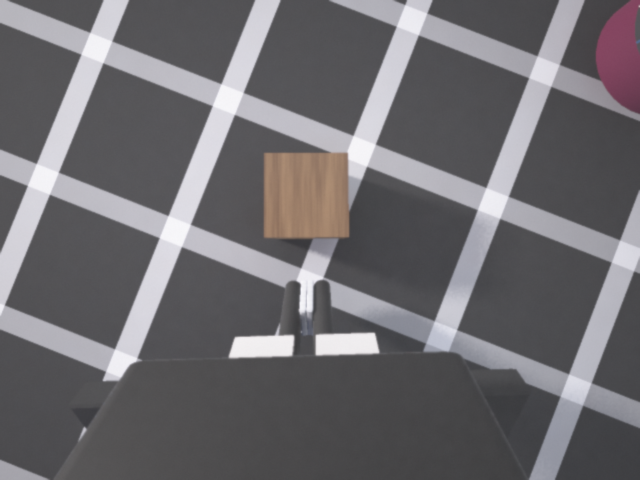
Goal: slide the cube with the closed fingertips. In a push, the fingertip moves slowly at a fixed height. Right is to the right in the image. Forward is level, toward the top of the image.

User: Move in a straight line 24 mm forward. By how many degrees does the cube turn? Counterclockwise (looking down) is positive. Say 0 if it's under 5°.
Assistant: 0
